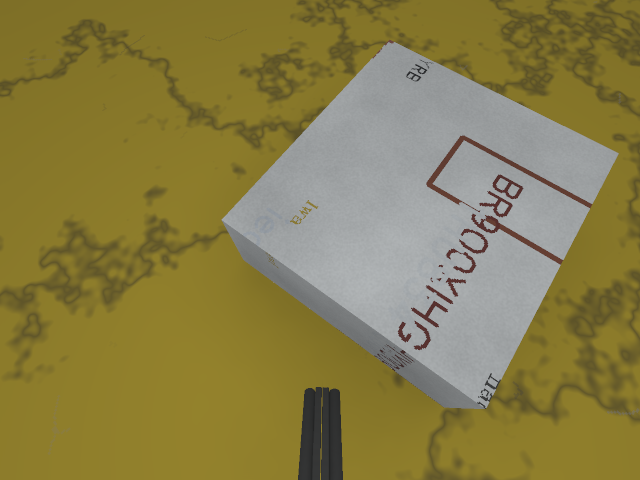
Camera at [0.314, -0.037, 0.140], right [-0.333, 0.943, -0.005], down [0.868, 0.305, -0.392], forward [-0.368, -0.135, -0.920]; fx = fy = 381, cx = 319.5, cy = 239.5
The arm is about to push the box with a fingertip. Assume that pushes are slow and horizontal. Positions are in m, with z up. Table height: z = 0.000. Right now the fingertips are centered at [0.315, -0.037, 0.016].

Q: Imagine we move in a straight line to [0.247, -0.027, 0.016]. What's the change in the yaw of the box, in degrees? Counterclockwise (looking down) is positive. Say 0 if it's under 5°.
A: 0

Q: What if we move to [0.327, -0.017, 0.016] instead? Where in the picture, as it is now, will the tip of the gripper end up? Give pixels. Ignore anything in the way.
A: [375, 474]

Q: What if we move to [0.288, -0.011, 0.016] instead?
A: [428, 346]

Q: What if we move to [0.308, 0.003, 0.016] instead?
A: [459, 427]
